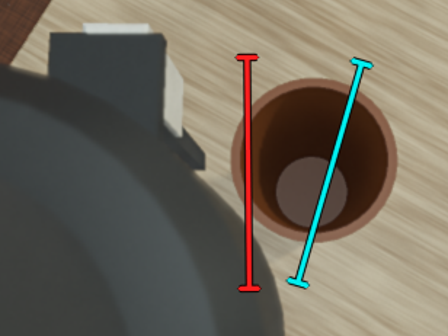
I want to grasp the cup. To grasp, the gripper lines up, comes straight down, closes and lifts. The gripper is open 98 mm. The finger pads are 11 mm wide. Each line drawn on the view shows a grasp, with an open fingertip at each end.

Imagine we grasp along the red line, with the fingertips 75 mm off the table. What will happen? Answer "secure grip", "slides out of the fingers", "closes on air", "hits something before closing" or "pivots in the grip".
slides out of the fingers
